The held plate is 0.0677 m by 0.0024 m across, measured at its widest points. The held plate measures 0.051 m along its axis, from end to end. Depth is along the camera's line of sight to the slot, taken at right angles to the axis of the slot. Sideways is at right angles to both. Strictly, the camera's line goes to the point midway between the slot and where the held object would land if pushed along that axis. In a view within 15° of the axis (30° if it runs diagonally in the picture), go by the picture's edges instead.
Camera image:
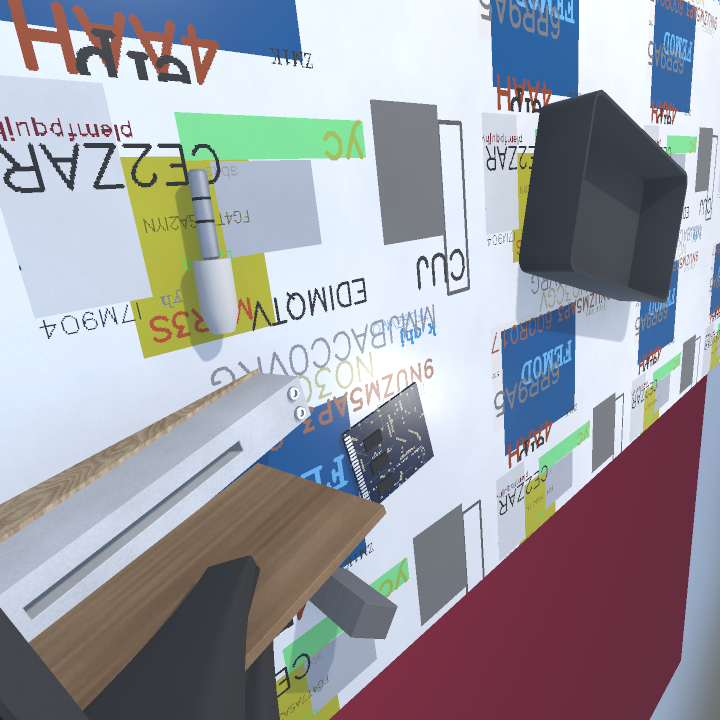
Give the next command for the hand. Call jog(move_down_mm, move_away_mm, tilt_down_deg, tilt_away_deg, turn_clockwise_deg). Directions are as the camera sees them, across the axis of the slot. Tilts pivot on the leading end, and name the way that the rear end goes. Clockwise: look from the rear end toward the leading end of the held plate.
jog(-5.3, 2.8, -4, 4, 1)
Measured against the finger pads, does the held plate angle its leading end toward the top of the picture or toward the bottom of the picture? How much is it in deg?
Up, 4°
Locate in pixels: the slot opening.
(153, 515)
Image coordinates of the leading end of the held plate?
(160, 543)
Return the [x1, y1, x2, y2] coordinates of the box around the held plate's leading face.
[22, 463, 259, 654]
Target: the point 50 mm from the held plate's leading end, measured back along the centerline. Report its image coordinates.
(278, 625)
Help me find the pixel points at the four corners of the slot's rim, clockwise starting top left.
(23, 608), (239, 441), (243, 451), (32, 620)
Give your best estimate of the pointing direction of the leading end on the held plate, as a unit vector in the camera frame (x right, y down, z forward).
[-0.73, -0.05, 0.68]
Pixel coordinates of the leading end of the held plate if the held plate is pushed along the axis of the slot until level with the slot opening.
(134, 530)
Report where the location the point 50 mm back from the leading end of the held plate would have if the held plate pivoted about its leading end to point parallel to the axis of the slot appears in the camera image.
(298, 612)
